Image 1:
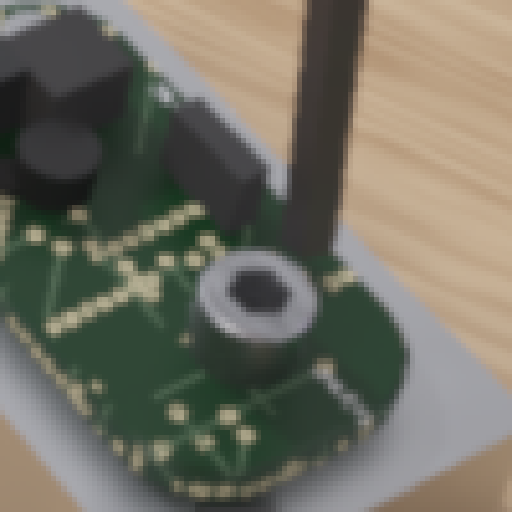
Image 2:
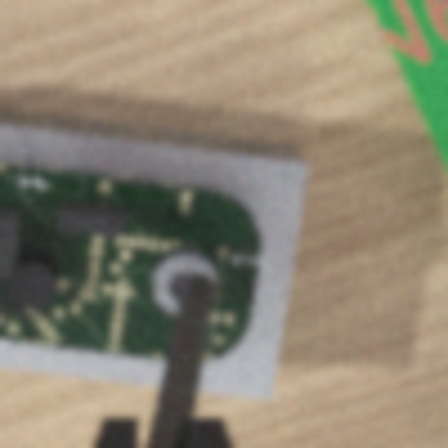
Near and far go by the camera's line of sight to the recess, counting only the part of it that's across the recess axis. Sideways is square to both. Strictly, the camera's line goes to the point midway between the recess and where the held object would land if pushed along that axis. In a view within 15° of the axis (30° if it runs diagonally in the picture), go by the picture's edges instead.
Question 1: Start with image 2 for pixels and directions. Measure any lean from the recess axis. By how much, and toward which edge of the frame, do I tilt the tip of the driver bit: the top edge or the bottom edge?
4° toward the bottom edge
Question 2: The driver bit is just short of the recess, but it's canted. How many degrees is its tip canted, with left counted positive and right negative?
-6°
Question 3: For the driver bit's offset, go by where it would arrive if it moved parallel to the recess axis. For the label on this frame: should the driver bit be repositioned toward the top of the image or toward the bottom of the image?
Bottom
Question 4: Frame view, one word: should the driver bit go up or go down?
down
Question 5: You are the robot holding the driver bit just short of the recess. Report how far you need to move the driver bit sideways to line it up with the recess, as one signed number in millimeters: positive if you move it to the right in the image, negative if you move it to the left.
-1.9 mm
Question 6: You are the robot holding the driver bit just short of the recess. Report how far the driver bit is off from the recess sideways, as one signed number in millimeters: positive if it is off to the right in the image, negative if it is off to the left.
+1.9 mm
